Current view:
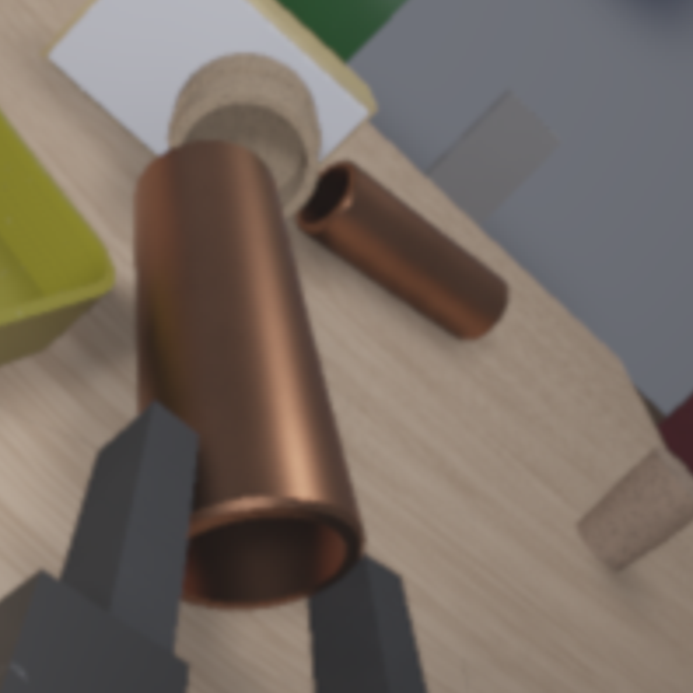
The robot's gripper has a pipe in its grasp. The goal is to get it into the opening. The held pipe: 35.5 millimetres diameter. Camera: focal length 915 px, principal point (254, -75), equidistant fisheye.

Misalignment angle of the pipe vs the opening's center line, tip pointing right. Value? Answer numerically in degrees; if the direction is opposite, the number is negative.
-8.4
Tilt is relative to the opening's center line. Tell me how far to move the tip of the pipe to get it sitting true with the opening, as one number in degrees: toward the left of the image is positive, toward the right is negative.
-8.4°
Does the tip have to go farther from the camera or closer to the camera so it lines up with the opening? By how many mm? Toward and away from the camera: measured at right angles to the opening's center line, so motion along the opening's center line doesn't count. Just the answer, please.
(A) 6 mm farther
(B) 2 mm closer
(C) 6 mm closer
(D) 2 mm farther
A
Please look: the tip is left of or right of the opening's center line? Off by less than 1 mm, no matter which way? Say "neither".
left
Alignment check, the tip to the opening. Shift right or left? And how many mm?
right, 9 mm
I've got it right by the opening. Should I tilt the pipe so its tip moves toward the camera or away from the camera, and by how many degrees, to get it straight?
Tip away from the camera, 12.3°
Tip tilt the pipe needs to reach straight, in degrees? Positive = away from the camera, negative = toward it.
+12.3°
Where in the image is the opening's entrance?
(243, 163)
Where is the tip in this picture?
(205, 200)
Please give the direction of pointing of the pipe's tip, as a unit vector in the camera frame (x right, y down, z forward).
[-0.12, -0.32, 0.94]
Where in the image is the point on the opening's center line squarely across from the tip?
(240, 225)
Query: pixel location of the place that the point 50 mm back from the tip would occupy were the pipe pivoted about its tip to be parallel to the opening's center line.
(191, 298)
